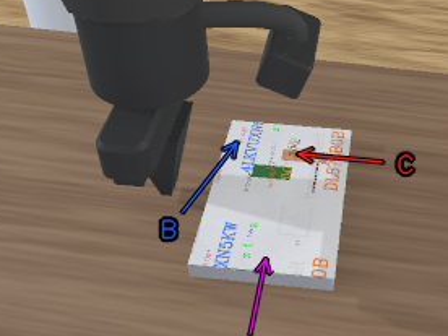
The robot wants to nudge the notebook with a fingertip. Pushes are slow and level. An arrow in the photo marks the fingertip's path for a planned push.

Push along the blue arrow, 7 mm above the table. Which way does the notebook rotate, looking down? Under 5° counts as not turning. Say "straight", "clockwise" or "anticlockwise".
clockwise
